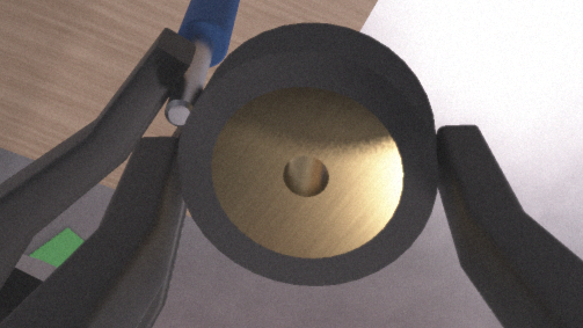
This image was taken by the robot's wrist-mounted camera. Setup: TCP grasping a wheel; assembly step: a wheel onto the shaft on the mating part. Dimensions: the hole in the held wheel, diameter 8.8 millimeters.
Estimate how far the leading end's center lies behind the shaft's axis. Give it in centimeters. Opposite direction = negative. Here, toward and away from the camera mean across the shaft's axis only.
-0.57
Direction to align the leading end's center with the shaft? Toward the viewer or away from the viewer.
Away
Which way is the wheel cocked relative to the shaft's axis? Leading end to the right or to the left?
Right
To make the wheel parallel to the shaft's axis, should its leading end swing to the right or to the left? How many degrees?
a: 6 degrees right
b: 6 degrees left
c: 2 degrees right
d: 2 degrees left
b
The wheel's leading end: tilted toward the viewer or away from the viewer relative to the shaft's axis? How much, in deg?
2 degrees away
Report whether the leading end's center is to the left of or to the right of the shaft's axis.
Right
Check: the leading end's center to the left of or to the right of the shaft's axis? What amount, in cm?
2.93 cm right
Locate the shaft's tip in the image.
(179, 115)
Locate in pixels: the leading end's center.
(315, 136)
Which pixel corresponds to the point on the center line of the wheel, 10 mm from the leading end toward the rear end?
(310, 157)
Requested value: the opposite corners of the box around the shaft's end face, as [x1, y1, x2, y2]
[168, 105, 190, 125]
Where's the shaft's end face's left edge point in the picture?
(168, 113)
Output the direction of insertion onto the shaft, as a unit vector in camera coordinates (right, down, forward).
[0.00, -0.48, 0.88]
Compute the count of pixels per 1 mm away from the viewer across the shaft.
4.0
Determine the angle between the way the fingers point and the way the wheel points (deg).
8
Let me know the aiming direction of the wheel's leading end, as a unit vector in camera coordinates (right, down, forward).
[0.10, -0.42, 0.90]
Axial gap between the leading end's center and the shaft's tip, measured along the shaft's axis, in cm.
1.04 cm
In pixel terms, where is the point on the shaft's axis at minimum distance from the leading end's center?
(172, 137)
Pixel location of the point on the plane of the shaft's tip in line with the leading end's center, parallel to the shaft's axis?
(315, 113)
